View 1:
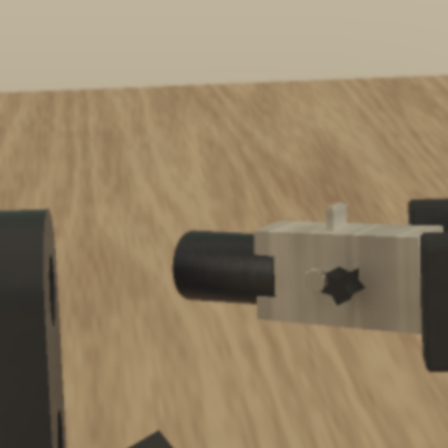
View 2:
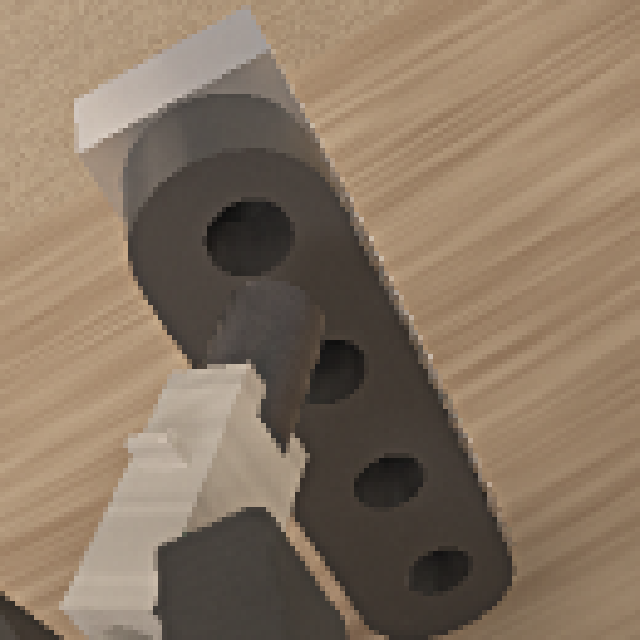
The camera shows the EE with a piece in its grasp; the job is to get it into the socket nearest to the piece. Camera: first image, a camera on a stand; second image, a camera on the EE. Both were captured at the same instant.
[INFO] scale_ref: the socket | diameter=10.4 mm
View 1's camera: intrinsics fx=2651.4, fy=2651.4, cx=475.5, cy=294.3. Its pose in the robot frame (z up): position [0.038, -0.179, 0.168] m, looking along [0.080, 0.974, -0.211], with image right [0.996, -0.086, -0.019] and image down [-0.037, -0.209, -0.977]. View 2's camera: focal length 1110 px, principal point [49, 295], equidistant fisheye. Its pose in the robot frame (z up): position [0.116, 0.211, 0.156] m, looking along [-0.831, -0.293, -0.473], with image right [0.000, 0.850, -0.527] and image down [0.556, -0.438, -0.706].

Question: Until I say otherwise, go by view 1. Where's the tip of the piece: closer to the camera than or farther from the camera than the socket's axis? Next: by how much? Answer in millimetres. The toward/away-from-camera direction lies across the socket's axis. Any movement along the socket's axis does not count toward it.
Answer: farther, 1 mm
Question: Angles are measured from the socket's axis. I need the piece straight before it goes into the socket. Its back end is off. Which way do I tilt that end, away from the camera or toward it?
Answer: Away from the camera.
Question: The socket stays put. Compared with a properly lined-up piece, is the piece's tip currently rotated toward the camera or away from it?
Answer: The tip is rotated 26° away from the camera.
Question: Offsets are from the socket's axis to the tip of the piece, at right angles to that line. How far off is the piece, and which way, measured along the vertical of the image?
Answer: 3 mm toward the top
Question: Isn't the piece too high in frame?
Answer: Yes
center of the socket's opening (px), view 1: [52, 290]
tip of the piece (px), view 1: [188, 264]
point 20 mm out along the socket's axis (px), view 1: [192, 285]
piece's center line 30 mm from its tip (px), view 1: [378, 276]
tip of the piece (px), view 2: [277, 315]
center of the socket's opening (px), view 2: [249, 238]
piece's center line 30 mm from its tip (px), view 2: [180, 572]
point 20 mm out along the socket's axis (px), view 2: [280, 342]
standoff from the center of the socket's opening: 20 mm
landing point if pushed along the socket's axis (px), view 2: [247, 215]
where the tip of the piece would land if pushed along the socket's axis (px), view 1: [51, 269]
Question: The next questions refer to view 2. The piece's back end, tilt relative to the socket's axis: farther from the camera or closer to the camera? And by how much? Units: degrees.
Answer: farther, 6 degrees
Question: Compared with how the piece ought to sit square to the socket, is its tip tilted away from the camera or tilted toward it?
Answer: Toward it
